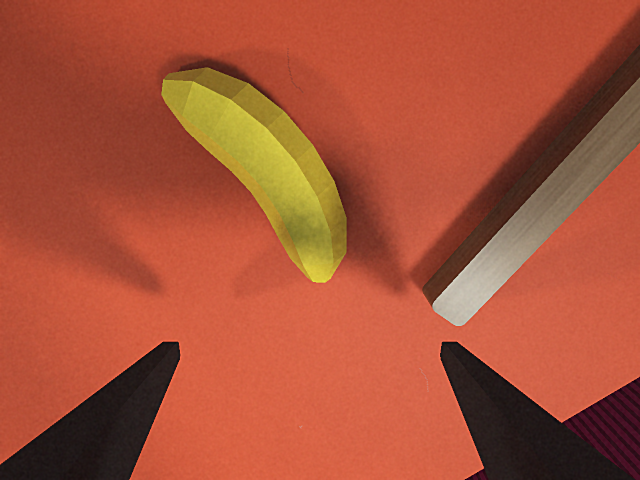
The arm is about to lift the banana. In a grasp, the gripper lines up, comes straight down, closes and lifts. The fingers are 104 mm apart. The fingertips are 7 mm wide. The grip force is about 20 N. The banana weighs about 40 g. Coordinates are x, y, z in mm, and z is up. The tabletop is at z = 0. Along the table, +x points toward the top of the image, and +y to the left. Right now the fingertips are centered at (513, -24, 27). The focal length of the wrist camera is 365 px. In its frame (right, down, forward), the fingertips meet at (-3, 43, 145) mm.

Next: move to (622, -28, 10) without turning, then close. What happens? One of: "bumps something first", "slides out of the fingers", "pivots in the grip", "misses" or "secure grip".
misses
